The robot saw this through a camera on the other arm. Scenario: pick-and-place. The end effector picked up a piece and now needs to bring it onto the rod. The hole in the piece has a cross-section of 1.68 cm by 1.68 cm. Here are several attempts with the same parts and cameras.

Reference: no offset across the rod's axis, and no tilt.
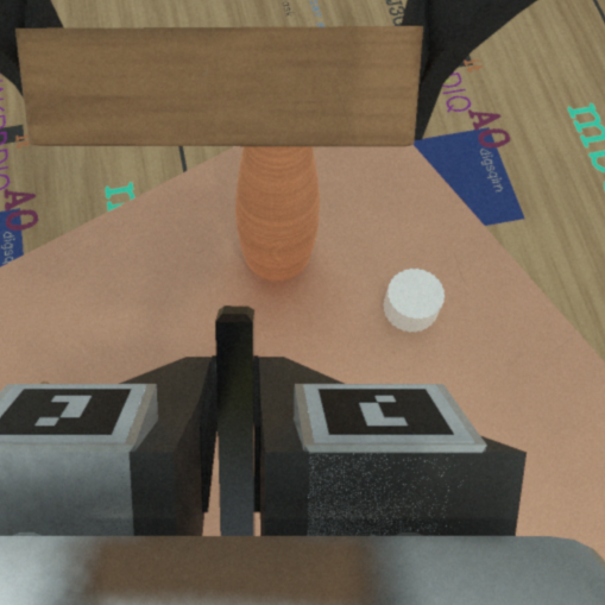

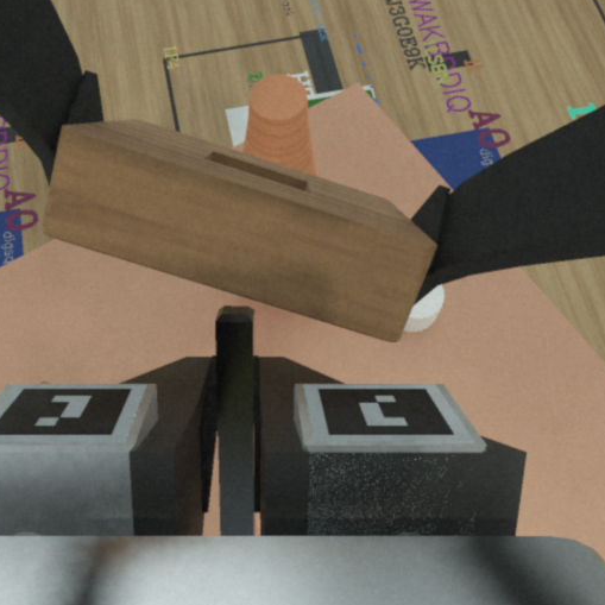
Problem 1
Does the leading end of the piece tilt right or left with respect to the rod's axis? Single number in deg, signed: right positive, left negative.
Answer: -17
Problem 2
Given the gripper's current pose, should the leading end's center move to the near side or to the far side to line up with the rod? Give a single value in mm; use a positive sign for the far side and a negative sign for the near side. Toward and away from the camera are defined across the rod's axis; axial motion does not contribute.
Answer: 4.4

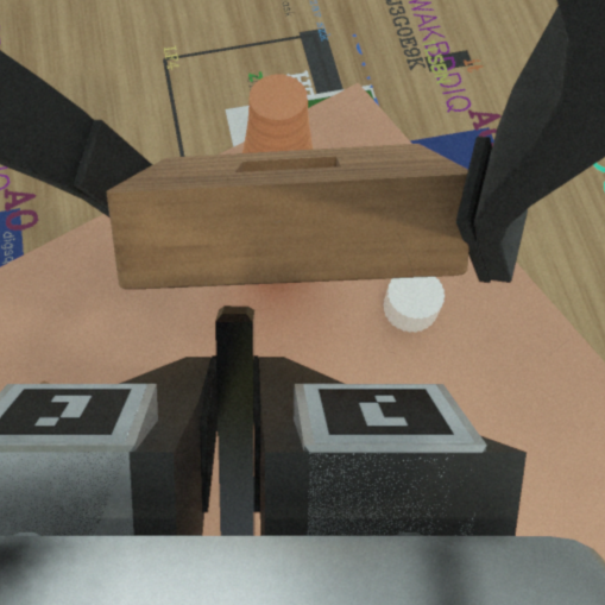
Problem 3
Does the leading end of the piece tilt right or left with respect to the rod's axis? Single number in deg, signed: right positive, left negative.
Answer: 3
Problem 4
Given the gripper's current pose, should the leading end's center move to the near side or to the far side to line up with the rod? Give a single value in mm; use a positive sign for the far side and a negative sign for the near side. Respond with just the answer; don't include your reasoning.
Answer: -3.2

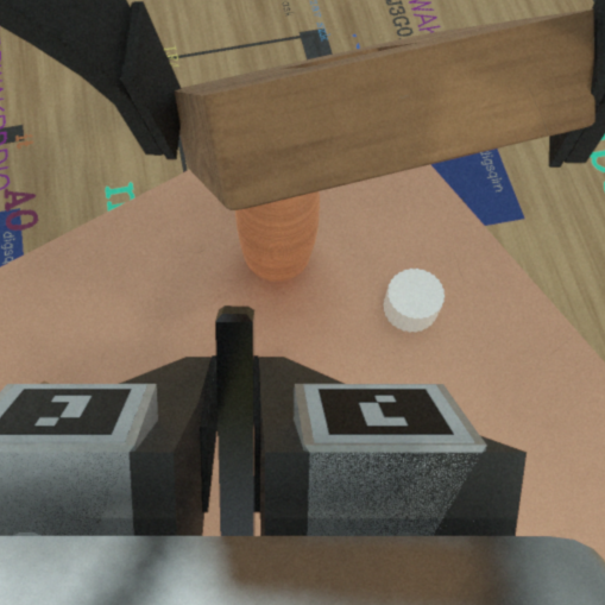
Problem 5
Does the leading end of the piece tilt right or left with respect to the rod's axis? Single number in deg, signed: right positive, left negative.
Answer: 11
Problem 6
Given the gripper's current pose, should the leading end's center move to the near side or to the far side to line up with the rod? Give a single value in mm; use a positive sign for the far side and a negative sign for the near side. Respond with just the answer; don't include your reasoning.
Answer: 1.1

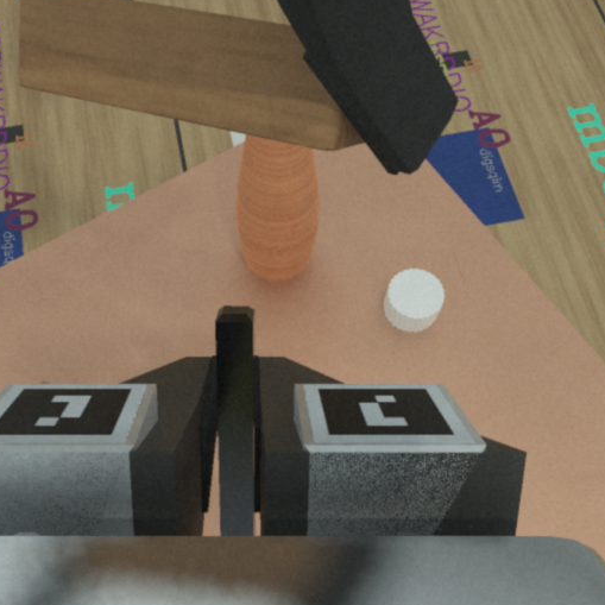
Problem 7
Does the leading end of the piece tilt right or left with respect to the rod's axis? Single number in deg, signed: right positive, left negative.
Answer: -9
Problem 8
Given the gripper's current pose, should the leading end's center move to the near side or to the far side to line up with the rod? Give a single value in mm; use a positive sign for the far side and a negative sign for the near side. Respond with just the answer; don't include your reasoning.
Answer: -7.5

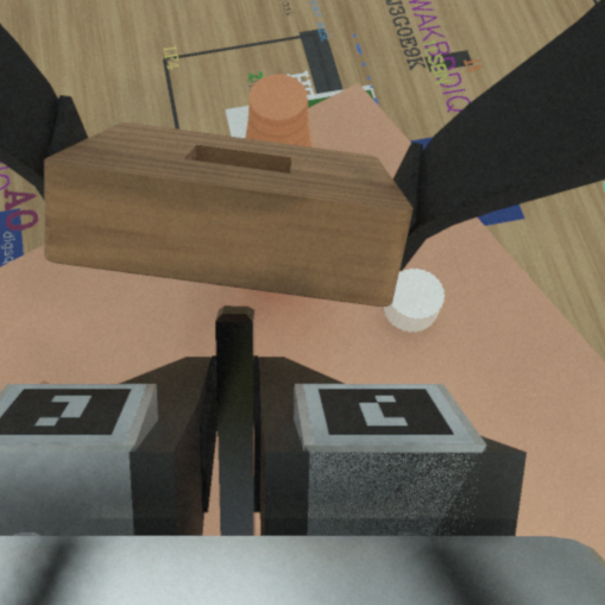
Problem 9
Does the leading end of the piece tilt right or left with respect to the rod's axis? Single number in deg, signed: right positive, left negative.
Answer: -7
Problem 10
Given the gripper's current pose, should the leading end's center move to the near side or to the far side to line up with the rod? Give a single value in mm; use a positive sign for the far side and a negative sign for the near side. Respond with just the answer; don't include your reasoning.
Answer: -2.1

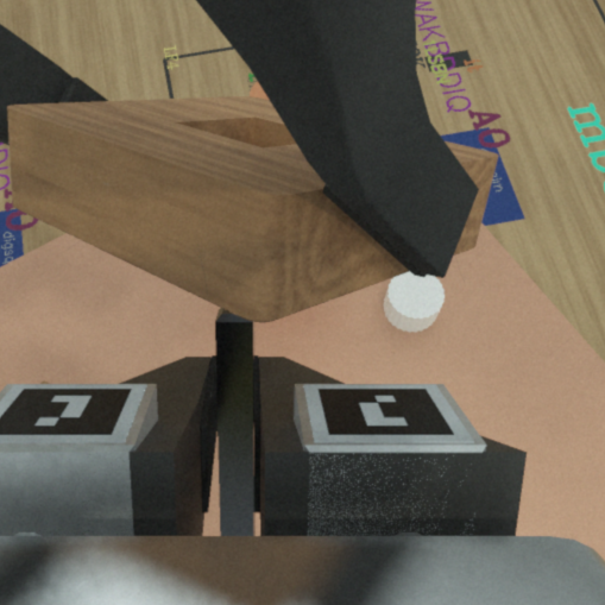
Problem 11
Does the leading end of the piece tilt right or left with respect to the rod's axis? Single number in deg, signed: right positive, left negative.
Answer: -6
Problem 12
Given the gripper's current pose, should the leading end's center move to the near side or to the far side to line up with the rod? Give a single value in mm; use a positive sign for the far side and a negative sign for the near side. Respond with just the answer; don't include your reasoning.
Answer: 13.9

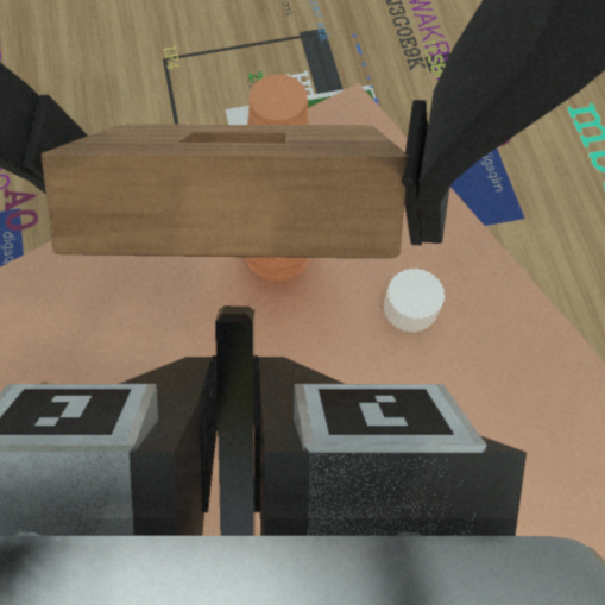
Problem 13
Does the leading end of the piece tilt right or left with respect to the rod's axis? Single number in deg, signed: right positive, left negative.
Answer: 0
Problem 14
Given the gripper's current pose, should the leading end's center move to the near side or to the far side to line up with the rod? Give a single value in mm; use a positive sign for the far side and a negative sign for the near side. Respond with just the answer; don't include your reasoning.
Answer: -4.3
